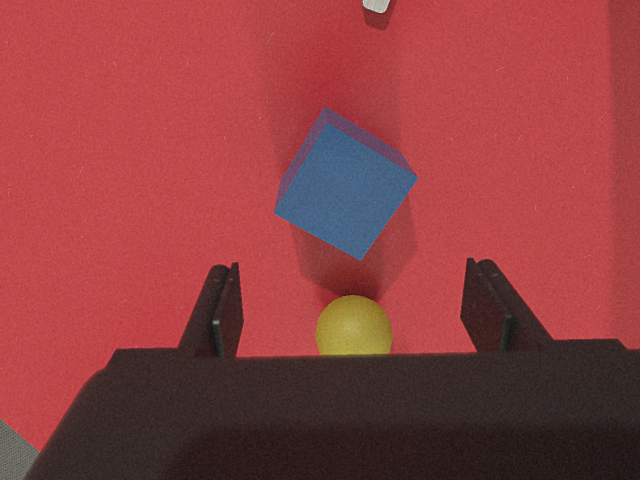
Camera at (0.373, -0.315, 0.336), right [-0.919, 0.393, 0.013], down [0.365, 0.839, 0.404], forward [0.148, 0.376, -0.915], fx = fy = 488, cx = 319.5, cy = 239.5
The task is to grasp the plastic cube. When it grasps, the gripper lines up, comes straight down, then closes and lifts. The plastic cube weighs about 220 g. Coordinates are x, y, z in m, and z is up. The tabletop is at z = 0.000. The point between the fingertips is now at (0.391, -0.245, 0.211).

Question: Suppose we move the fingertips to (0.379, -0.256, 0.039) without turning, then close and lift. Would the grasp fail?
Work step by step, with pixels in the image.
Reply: Open fingertips: (287, 127) and (395, 125)
Their height above the table: 0.039 m
Way in: clear.
The fingers overlap it by 0.024 m from their tips.
They meet a corner or a slope.
That's too steep for friction to hold.
Answer: Yes

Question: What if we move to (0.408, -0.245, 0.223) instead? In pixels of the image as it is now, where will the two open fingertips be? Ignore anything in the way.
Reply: (178, 335) and (412, 330)

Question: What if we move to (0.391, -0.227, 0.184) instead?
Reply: (272, 293) and (453, 289)
